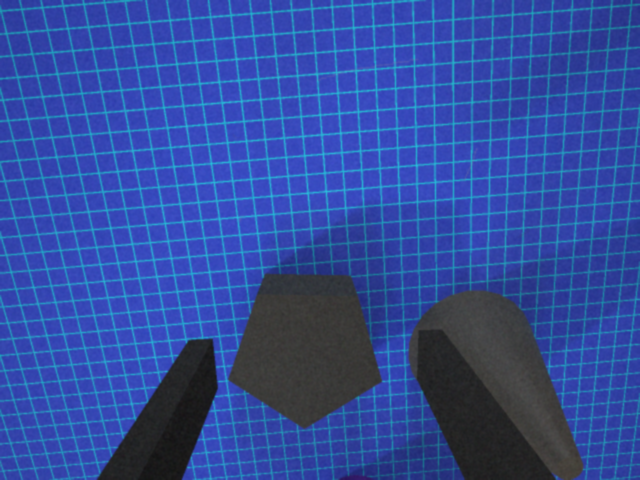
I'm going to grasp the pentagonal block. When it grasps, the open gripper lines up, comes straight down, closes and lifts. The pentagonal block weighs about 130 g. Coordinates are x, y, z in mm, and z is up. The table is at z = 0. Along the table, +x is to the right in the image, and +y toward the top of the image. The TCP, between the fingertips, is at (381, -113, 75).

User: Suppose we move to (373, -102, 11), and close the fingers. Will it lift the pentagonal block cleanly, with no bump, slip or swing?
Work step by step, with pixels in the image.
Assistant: Open fingertips: (229, 280) and (371, 275)
Their height above the table: 11 mm
Way in: clear.
The fingers overlap it by 22 mm from their tips.
Width at the pads: 55 mm
Once gripped, the pads press on it about 20° from head-on.
Weight: about 130 g
Center of mass: (306, 342), 33 mm horizontally from the middle of where it's gripped
The pads can hold that.
Answer: Yes.

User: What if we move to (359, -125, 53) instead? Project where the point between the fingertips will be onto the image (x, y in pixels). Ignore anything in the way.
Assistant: (268, 353)

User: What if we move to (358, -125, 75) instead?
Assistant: (259, 384)

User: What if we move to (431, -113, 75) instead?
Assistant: (442, 353)

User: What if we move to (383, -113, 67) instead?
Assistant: (321, 346)

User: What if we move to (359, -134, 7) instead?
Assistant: (276, 327)

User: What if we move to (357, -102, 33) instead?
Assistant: (266, 292)

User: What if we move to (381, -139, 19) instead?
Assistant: (315, 345)
